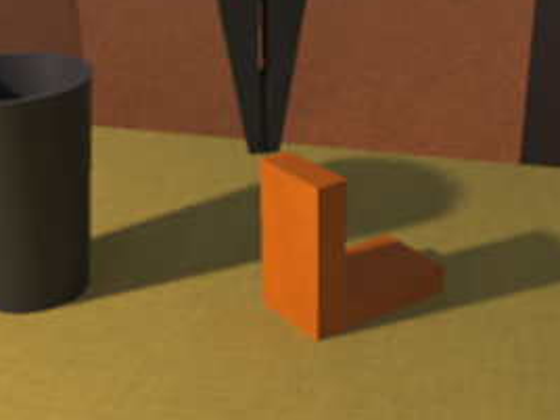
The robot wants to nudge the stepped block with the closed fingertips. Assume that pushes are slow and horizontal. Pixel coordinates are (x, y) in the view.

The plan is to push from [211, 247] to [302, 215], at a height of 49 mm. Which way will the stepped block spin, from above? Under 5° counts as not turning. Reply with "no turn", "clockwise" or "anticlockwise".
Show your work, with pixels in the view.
In the view, it goes mostly right.
The center of mass is at [331, 260]. Projected to the push's height, it's at [331, 206].
The push's line passes through the center of mass.
Pushing right, through the center of mass, slides it with almost no turn.
Answer: no turn
